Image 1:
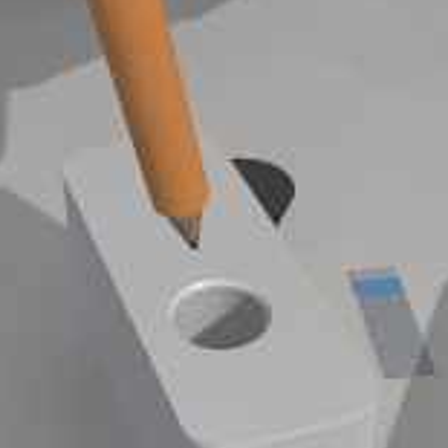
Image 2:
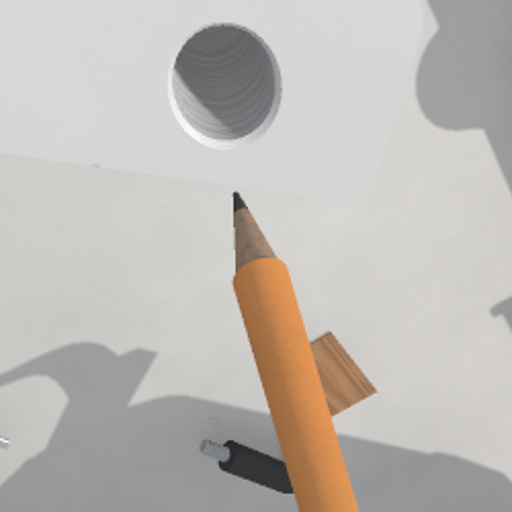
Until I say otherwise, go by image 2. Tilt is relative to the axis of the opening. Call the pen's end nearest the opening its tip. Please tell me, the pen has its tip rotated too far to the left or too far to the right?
Too far to the left.

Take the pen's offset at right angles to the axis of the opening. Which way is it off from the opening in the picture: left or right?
Left

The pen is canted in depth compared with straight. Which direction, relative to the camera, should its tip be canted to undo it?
Away from the camera

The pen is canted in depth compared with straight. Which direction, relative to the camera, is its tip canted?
Toward the camera

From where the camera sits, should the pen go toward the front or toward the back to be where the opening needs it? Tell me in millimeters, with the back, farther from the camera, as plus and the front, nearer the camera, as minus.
-4.2 mm

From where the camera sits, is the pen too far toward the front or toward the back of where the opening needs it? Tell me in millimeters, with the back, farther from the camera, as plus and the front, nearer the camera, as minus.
+4.2 mm

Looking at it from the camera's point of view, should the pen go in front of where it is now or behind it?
front
